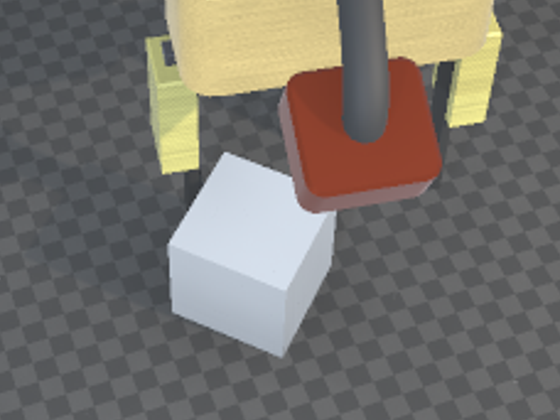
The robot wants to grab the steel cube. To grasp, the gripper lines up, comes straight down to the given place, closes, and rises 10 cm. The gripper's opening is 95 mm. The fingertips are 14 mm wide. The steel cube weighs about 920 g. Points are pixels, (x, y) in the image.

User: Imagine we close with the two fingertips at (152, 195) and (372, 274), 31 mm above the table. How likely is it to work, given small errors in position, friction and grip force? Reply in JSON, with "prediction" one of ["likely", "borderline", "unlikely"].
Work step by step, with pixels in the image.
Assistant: Way in: clear.
The fingers overlap it by 18 mm from their tips.
Width at the pads: 49 mm
Once gripped, the pads press on it head-on.
Weight: about 920 g
Center of mass: (253, 254), 6 mm horizontally from the middle of where it's gripped
The pads can hold that.
Answer: {"prediction": "likely"}
